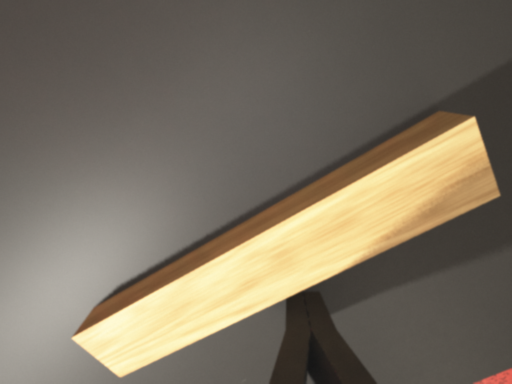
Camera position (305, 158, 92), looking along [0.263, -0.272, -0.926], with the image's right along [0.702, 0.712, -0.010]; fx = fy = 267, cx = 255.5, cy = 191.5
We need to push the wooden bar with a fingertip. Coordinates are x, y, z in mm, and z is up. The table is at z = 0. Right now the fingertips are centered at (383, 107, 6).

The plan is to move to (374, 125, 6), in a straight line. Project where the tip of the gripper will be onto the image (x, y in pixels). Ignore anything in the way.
(321, 278)

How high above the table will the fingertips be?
6 mm

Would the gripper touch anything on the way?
Yes

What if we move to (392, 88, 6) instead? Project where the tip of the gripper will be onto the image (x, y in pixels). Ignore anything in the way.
(283, 346)
